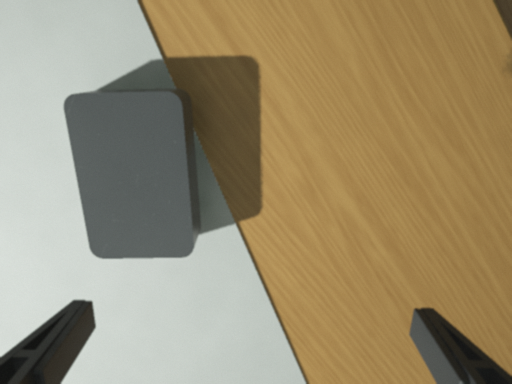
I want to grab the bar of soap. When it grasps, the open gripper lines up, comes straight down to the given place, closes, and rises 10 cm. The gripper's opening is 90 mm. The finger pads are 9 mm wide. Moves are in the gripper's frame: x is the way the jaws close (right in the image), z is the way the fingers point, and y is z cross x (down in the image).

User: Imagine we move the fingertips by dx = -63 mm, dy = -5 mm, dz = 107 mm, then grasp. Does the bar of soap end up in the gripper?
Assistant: Yes
